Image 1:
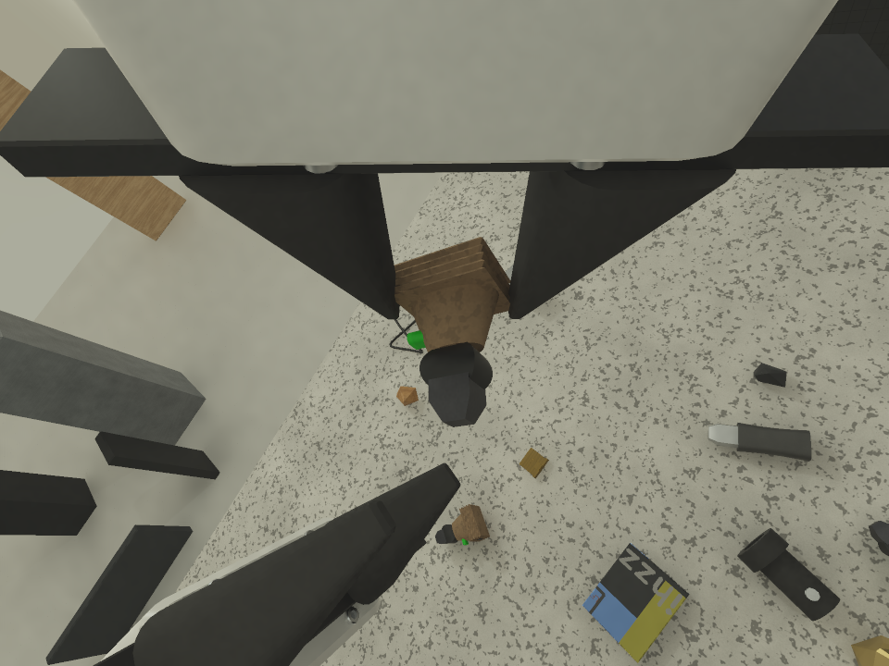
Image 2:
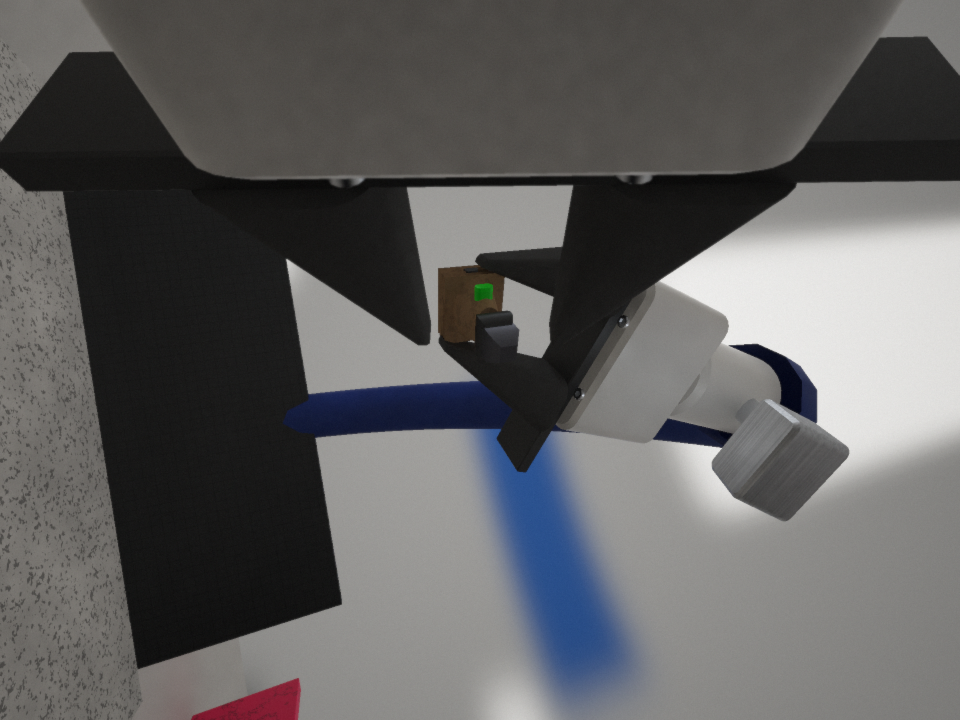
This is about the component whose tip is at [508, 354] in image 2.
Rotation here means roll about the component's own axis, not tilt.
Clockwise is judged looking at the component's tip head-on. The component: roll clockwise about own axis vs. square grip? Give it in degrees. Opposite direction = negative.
-25.0

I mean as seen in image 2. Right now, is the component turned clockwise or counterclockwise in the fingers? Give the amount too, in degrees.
counterclockwise, 25.0°

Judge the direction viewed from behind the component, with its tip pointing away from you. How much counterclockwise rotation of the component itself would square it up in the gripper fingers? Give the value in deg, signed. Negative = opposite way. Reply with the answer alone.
25.0
